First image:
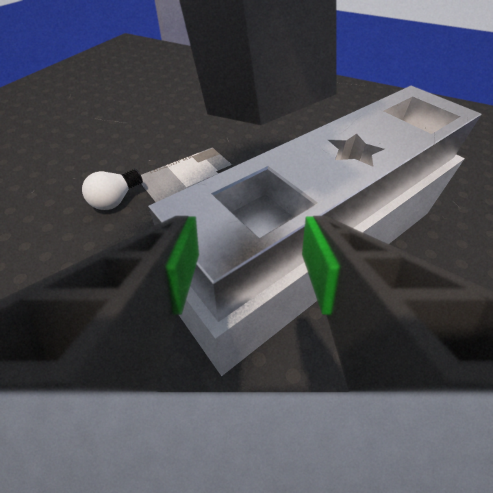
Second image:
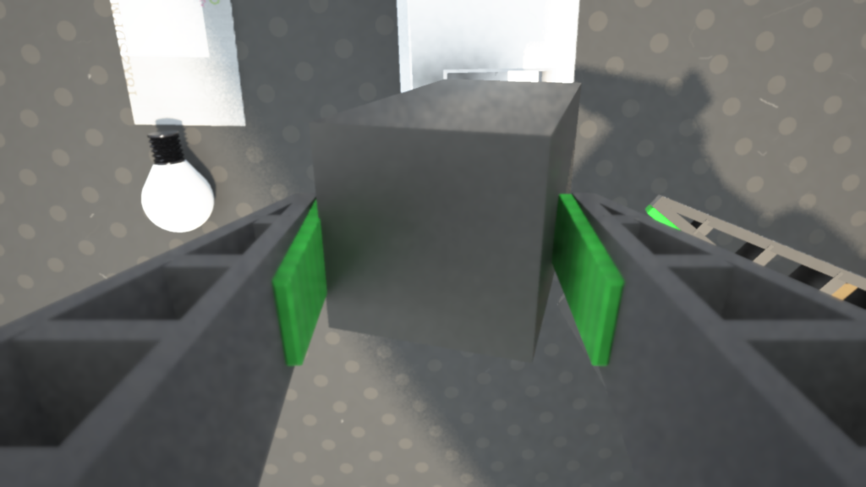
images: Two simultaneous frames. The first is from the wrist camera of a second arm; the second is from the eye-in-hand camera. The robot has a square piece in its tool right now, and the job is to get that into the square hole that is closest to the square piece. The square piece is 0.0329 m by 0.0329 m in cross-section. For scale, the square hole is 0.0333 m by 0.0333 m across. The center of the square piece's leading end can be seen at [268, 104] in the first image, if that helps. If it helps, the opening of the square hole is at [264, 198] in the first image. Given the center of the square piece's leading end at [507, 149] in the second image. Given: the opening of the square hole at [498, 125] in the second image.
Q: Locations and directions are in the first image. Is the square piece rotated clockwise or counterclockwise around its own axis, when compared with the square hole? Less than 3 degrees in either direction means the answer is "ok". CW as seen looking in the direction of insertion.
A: ok

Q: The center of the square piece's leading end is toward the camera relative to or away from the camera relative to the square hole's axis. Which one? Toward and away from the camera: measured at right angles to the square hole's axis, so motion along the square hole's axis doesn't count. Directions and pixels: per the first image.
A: Away

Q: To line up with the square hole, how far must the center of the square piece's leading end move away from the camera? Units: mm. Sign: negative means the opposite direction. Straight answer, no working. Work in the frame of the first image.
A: -2.3

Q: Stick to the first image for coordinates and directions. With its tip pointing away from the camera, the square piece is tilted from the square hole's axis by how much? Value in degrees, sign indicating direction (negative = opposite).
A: -12

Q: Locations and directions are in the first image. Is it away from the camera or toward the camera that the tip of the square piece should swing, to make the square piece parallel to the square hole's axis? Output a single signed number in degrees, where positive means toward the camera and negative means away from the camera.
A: -12

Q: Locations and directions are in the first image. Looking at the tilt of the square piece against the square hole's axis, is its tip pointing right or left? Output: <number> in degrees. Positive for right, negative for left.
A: 12

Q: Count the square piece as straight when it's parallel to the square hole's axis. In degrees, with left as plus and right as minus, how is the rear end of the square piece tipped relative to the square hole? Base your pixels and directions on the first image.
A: +12°
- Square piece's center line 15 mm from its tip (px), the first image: [262, 56]
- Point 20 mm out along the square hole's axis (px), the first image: [267, 161]
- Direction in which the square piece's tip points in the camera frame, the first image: [0.18, 0.78, 0.60]
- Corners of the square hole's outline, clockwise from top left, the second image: [446, 73], [552, 70], [546, 174], [448, 176]
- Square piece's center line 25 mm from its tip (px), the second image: [485, 174]
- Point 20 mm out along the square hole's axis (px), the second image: [506, 136]
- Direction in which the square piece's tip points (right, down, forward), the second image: [0.30, -0.37, 0.88]
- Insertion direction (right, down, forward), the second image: [0.00, -0.37, 0.93]
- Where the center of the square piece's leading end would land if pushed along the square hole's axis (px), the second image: [491, 123]
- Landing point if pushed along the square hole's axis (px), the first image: [262, 194]

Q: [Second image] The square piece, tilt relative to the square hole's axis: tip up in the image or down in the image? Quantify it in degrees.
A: 1 degree up

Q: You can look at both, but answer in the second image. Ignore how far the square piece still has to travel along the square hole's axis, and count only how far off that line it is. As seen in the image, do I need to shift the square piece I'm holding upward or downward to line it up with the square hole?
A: downward

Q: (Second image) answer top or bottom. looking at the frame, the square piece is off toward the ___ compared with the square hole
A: top
